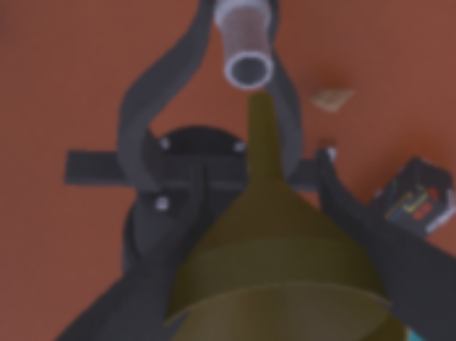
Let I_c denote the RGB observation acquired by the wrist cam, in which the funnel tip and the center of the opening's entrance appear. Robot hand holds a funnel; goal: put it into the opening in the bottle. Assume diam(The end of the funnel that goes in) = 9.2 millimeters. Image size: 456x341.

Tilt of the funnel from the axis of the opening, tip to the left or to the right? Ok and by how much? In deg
Right, 2°

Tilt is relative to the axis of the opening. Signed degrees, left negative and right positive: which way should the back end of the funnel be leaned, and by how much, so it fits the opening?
+2°
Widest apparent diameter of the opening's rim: 37 px
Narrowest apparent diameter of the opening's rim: 29 px

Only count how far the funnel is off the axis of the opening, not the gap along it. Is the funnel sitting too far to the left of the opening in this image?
No

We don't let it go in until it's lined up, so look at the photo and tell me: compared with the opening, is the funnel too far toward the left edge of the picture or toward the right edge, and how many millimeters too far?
Toward the right edge, 2.0 mm

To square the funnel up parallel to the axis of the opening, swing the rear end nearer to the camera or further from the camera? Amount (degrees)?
Nearer, 4°

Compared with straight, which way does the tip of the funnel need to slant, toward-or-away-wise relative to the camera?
Away from the camera
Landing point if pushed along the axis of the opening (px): [258, 84]
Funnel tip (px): [260, 101]

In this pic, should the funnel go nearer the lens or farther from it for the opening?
Nearer
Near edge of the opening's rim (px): [247, 56]
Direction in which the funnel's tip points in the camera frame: [-0.11, -0.71, 0.69]
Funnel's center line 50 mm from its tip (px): [272, 257]
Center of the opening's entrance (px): [249, 71]
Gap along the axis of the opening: 7.0 mm
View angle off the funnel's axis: 45°
